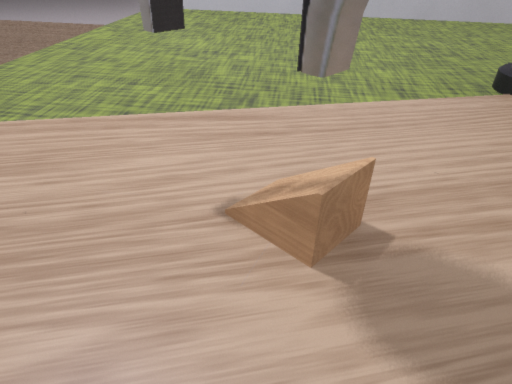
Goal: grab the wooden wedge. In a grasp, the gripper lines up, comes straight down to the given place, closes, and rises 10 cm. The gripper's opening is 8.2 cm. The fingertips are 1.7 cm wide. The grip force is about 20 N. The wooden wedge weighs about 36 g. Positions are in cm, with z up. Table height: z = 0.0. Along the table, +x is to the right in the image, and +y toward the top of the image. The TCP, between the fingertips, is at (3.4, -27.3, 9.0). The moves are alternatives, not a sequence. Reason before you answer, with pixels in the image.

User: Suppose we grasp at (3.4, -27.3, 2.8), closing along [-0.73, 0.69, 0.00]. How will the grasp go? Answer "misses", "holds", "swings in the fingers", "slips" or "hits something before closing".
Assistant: Open fingertips: (181, 149) and (296, 211)
Their height above the table: 2.8 cm
Way in: a finger hits the wooden wedge at (317, 194).
Answer: hits something before closing

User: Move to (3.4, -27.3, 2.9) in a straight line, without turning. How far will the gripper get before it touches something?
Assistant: Path of the gripper's tip: (230, 45) to (231, 176)
Height above the table: 9.0 cm to 2.9 cm
After 5.0 cm, a finger hits the wooden wedge at (317, 193).
Answer: About 5.0 cm

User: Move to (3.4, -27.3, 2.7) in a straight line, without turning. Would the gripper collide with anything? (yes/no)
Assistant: Path of the gripper's tip: (230, 45) to (231, 179)
Height above the table: 9.0 cm to 2.7 cm
After 5.0 cm, a finger hits the wooden wedge at (317, 194).
Answer: yes
